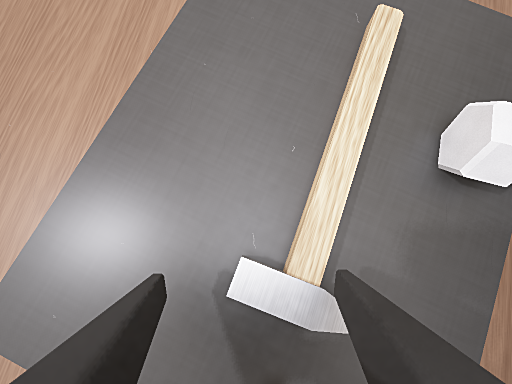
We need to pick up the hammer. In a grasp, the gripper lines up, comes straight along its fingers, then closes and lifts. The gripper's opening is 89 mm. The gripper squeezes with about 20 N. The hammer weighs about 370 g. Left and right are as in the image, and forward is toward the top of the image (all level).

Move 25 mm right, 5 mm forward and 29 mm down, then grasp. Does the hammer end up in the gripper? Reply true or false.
true

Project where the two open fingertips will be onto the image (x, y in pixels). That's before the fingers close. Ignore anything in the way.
(220, 270) and (357, 267)

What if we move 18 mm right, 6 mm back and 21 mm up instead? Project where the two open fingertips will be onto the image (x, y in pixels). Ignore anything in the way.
(190, 308) and (391, 302)

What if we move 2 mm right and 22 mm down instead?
(181, 280) and (326, 276)
